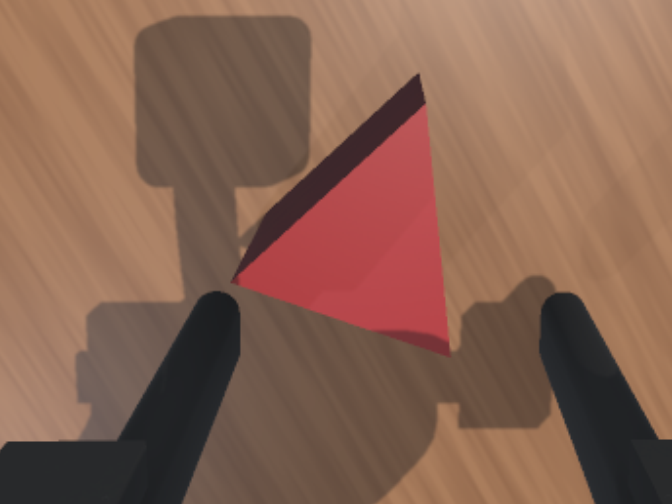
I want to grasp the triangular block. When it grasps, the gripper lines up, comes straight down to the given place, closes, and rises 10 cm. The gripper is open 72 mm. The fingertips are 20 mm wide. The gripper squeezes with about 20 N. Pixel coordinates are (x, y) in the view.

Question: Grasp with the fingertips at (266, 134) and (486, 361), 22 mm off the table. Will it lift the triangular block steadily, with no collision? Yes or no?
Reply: Yes
